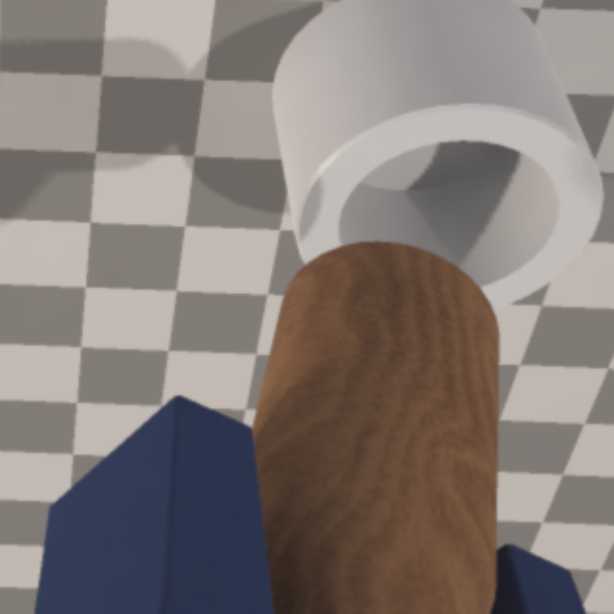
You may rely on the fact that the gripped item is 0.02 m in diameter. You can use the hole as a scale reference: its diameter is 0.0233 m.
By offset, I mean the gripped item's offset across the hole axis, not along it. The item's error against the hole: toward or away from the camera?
Toward
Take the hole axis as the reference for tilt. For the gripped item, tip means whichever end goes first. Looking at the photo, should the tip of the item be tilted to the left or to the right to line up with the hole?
To the left.
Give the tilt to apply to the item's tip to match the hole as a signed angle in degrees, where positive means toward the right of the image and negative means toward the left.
-11°
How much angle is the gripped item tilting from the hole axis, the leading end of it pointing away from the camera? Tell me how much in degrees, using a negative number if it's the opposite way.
+15
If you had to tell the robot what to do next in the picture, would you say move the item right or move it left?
I'd say move it right.
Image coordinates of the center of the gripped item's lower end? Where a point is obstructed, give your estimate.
[387, 327]
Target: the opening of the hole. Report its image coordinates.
[447, 221]
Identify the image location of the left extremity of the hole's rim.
[340, 244]
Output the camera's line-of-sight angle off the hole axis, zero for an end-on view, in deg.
47 deg
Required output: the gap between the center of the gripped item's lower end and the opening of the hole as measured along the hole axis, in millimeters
20.4 mm
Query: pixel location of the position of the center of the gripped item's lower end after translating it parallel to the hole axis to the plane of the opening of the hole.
[353, 177]
